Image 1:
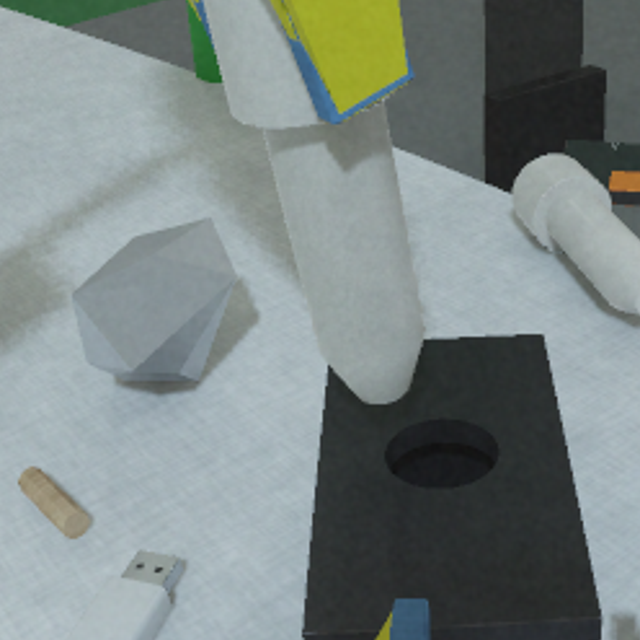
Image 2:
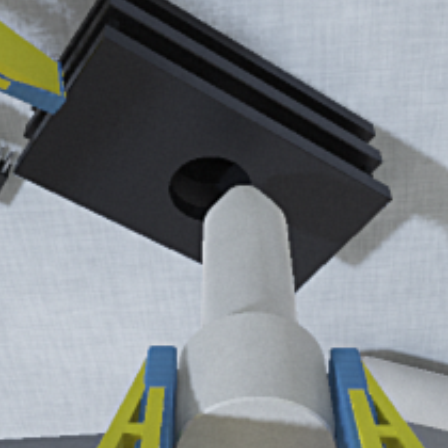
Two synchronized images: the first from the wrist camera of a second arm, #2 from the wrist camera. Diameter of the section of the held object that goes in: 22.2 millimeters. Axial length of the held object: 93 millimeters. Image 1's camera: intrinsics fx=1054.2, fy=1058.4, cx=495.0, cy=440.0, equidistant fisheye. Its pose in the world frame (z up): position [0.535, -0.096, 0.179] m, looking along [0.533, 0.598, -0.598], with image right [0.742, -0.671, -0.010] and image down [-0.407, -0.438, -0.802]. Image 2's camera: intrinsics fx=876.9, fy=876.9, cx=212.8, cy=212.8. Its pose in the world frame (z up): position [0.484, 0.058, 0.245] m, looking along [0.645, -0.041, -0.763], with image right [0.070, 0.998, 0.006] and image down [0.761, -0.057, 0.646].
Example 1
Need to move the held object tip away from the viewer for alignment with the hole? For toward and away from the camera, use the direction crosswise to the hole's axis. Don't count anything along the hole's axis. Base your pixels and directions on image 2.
yes

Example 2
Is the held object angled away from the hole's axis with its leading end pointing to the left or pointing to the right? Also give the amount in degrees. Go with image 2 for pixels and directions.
0°

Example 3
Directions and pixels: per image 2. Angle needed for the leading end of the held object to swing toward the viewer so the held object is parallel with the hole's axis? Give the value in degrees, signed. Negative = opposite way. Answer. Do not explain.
+8

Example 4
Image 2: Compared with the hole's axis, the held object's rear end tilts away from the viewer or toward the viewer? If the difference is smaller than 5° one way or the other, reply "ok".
toward
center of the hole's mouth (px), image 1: (441, 452)
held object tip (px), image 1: (383, 386)
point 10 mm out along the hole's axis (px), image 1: (439, 414)
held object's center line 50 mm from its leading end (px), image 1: (336, 176)
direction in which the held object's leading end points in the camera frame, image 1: [0.11, 0.74, 0.67]
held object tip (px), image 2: (243, 202)
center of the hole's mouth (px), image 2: (210, 190)
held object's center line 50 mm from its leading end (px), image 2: (249, 316)
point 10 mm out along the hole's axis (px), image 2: (210, 211)
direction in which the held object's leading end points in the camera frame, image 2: [0.00, -0.54, 0.84]
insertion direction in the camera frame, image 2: [-0.01, -0.65, 0.76]
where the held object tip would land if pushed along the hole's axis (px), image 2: (242, 168)
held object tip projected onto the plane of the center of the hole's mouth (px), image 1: (388, 446)

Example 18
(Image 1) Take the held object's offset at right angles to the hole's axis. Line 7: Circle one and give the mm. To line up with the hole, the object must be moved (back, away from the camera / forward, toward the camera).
Forward, toward the camera, 3.7 mm

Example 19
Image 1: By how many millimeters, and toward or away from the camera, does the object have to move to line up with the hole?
3.7 mm toward the camera.
